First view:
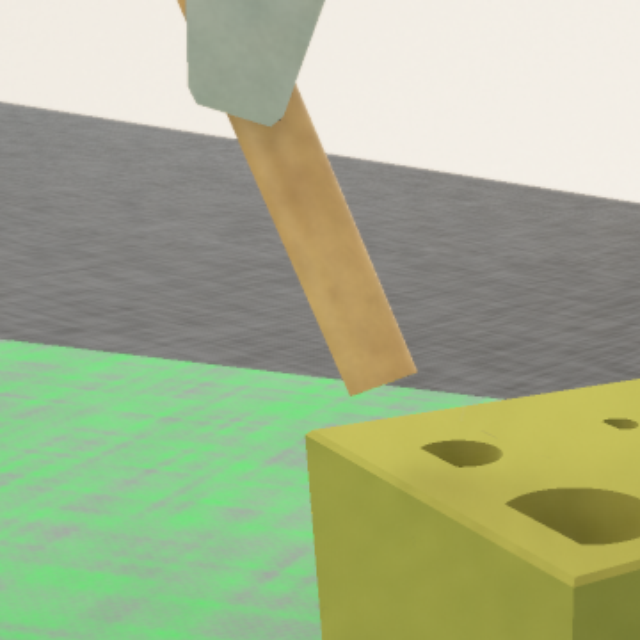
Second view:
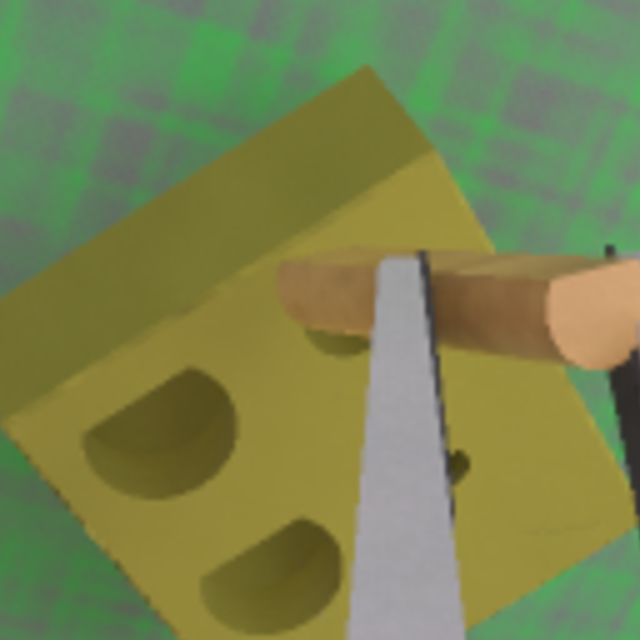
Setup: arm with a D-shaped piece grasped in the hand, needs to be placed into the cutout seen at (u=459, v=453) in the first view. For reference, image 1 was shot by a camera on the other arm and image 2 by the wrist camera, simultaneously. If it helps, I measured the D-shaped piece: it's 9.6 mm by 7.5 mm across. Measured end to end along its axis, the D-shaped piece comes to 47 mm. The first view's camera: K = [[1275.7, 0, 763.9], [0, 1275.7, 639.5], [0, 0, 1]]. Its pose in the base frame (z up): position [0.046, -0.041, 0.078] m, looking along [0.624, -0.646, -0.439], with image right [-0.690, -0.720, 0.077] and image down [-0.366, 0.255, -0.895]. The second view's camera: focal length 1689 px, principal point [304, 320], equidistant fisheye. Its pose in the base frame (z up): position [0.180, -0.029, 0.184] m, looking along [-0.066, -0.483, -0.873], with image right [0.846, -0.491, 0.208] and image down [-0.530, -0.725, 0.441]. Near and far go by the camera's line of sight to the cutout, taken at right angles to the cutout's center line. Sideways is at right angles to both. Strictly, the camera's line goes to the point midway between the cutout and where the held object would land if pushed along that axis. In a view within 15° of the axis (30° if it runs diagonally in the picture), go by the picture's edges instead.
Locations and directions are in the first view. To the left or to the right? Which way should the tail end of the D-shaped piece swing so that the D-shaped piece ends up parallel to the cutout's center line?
Right

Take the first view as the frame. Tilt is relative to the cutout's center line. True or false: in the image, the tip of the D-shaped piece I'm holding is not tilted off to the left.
True

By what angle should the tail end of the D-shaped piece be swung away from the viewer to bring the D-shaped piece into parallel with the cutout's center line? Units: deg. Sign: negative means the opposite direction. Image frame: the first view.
-16

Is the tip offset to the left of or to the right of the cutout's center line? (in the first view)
Left

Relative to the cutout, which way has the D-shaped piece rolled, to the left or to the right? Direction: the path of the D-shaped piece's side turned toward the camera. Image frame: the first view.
Left

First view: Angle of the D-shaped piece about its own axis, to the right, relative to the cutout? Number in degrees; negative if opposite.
-27

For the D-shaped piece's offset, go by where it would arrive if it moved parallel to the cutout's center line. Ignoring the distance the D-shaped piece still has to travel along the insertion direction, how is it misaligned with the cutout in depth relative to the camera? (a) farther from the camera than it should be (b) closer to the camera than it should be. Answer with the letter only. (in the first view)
b
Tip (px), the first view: [375, 387]
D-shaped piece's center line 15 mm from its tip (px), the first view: [317, 251]
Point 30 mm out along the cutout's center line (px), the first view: [452, 184]
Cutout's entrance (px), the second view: [348, 315]
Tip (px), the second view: [320, 280]
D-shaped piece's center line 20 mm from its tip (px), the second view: [420, 289]
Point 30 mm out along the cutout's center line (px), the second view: [424, 460]
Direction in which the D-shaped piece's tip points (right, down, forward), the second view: [-0.43, -0.06, 0.90]
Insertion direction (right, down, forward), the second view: [-0.21, -0.44, 0.87]
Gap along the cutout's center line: 9.2 mm
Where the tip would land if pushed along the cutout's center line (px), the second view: [301, 243]
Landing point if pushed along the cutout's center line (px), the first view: [380, 467]

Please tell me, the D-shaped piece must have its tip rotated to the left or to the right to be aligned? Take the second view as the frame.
To the right.

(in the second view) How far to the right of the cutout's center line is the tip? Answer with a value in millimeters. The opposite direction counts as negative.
-0.9

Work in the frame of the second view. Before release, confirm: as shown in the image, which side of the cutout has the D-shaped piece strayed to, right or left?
Left
